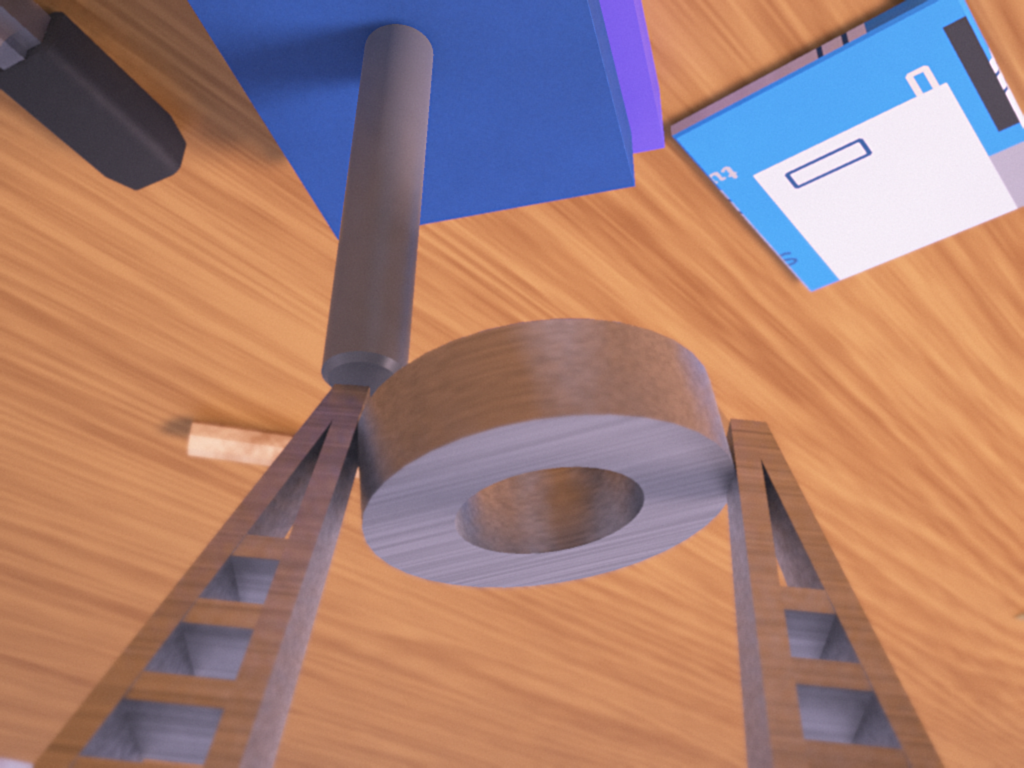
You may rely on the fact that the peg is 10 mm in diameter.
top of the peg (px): (363, 381)
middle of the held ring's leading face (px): (535, 423)
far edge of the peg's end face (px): (364, 400)
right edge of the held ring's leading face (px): (705, 412)
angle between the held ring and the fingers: 22°
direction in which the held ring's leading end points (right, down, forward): [-0.13, -0.83, 0.54]
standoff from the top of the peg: 5.5 mm
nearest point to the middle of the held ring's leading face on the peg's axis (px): (359, 422)
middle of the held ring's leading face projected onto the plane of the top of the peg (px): (535, 382)
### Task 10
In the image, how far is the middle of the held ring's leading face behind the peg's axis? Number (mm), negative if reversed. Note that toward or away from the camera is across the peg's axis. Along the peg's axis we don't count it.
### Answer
-1.8
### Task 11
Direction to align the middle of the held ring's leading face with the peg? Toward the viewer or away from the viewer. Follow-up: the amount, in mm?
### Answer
away, 1.8 mm
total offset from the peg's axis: 19.9 mm
